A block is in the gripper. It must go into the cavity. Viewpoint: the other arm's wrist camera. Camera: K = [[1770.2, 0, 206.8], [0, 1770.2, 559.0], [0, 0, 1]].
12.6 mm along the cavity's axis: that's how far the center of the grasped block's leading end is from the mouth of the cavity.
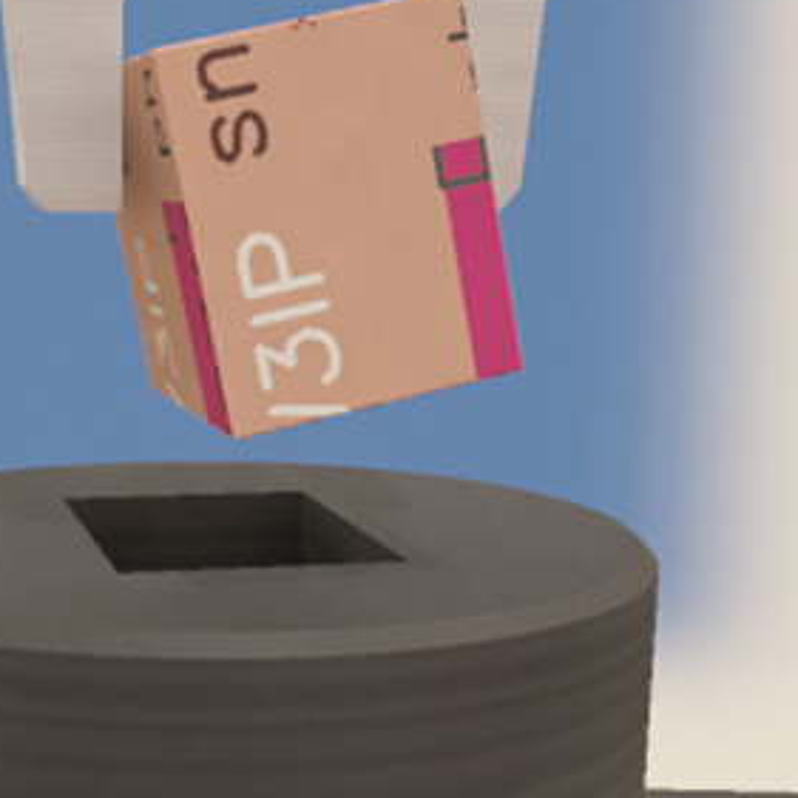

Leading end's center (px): (320, 381)
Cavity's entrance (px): (220, 527)
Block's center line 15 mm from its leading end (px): (274, 146)
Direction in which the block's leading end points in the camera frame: [0.20, 0.95, 0.24]
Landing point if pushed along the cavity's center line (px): (316, 574)

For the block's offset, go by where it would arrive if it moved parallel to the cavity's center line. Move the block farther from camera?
Yes

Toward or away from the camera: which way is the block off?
Toward the camera

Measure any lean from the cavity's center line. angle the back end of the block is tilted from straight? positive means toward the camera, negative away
+3°

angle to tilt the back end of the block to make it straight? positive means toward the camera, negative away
-3°

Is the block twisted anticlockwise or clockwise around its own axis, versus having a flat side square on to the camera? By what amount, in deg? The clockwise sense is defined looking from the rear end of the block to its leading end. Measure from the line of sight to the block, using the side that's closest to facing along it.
14° anticlockwise

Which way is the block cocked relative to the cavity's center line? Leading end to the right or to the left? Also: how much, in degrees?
12° right

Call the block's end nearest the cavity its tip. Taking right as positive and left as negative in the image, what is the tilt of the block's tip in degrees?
12°
